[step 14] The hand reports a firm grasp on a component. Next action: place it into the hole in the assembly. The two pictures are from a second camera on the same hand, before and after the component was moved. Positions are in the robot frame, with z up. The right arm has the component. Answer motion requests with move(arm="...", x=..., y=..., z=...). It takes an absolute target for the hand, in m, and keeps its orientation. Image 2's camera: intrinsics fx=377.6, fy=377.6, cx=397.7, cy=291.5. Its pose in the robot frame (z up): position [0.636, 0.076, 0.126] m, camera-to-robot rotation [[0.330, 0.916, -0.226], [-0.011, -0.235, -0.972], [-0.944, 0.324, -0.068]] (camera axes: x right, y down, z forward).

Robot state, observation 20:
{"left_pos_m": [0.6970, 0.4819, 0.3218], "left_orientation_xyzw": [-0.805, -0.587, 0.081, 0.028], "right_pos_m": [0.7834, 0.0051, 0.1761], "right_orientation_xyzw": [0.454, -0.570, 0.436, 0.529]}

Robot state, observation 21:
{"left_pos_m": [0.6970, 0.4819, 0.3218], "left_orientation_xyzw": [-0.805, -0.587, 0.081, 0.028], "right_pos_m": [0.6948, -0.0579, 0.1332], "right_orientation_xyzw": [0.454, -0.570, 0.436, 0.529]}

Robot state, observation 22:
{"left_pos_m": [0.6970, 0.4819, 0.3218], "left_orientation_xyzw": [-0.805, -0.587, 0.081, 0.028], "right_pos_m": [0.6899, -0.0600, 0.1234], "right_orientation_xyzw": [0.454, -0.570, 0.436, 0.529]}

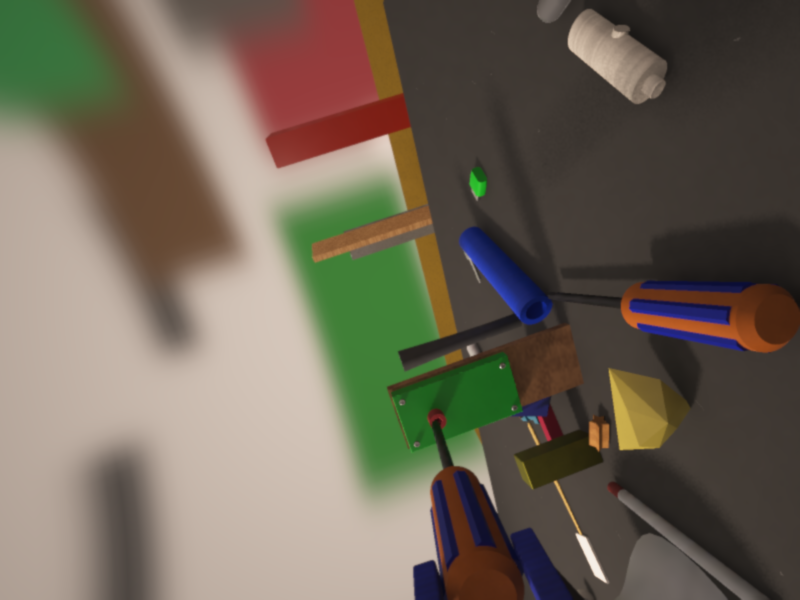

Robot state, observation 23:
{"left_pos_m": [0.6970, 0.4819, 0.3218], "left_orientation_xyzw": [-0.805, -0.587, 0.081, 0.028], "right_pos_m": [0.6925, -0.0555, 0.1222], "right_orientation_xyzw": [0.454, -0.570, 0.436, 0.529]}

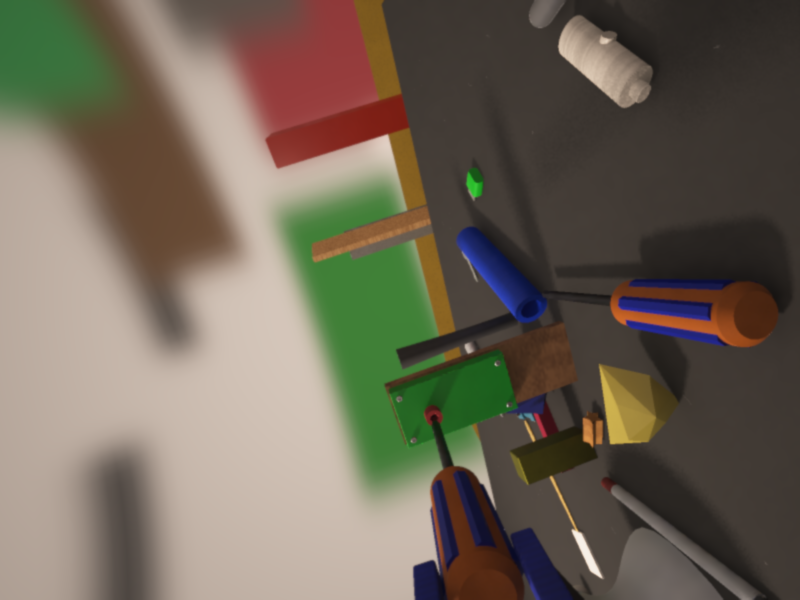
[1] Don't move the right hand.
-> move(arm="right", x=0.6925, y=-0.0555, z=0.1222)

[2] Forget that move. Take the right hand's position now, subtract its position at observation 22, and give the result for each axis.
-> [0.0026, 0.0045, -0.0012]

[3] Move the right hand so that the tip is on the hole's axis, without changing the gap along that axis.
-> move(arm="right", x=0.6952, y=-0.0567, z=0.1209)

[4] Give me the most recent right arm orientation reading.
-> [0.454, -0.570, 0.436, 0.529]
